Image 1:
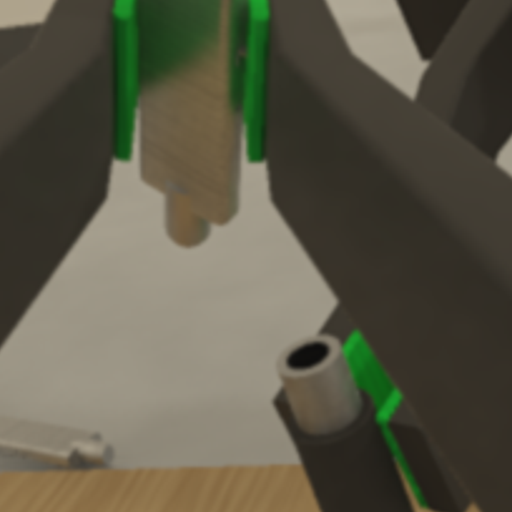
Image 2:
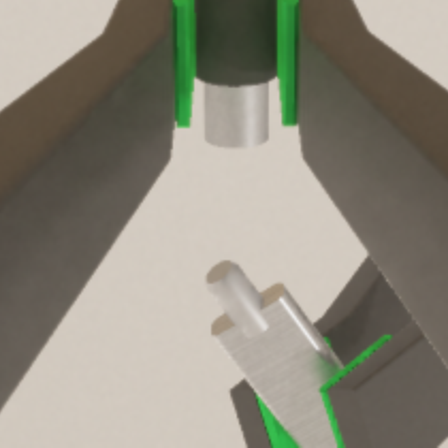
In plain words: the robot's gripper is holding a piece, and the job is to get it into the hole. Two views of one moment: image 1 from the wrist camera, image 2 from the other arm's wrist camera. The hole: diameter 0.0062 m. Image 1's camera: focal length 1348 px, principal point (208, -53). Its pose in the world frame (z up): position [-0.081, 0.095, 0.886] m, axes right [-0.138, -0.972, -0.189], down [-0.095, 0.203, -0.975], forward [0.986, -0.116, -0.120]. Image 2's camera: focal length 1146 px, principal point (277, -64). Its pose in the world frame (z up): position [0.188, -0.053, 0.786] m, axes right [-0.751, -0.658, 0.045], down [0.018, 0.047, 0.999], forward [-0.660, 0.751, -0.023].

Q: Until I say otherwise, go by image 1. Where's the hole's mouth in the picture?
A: (308, 355)
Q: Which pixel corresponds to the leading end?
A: (188, 232)
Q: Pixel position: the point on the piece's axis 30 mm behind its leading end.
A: (190, 63)
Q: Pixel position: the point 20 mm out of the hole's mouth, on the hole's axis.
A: (257, 224)
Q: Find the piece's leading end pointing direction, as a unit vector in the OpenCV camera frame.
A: [-0.02, 0.76, 0.65]
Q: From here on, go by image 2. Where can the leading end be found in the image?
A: (218, 271)
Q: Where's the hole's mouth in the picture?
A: (236, 137)
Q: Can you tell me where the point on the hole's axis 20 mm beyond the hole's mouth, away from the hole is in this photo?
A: (237, 271)
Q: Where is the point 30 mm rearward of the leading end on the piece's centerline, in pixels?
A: (321, 407)
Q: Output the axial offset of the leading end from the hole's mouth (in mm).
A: 24.2 mm
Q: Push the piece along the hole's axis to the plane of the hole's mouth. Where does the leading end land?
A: (217, 116)
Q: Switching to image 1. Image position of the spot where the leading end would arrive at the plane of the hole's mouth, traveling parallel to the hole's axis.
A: (252, 394)
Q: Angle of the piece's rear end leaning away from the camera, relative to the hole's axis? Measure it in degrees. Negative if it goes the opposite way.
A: -30
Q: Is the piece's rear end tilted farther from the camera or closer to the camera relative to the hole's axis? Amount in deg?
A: closer, 30 degrees
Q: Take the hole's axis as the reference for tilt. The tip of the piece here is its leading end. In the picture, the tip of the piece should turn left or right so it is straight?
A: right
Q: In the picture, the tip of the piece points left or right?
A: left
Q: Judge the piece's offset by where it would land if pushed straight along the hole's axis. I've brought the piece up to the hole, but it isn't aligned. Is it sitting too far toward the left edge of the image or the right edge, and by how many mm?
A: The left edge, 8.6 mm
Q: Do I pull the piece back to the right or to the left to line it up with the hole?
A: right
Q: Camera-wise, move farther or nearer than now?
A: Farther
